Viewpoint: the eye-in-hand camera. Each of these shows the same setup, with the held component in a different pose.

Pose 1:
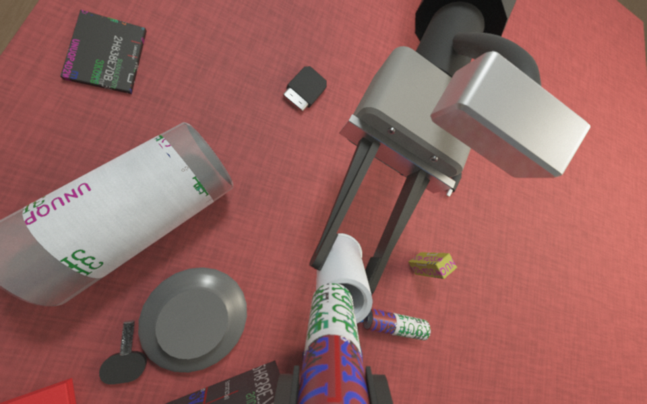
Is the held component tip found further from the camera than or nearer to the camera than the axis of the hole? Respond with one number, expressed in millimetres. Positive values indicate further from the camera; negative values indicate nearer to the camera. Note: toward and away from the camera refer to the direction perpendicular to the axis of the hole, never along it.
-3
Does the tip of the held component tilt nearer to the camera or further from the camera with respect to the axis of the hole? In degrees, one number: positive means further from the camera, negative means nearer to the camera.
10
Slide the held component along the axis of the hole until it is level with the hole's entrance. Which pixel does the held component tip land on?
(331, 299)
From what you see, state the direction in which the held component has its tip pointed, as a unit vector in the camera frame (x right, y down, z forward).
[0.02, -0.12, 0.99]

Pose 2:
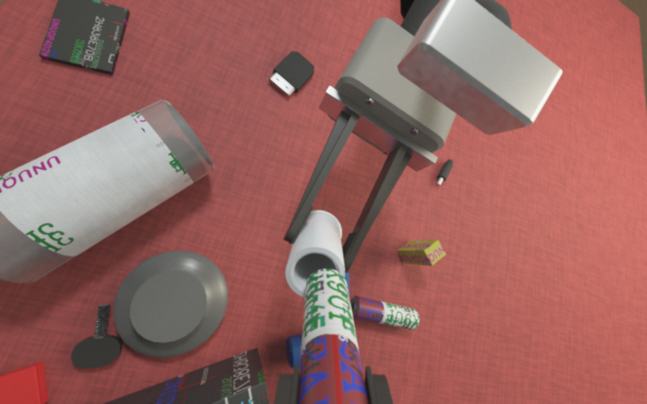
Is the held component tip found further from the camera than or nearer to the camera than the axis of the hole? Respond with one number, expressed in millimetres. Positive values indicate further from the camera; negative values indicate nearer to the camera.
7
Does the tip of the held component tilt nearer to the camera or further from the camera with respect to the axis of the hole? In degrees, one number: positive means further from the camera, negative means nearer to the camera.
0
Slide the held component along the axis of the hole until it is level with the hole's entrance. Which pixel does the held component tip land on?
(326, 286)
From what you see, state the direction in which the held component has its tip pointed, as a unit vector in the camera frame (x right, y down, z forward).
[-0.03, -0.29, 0.96]
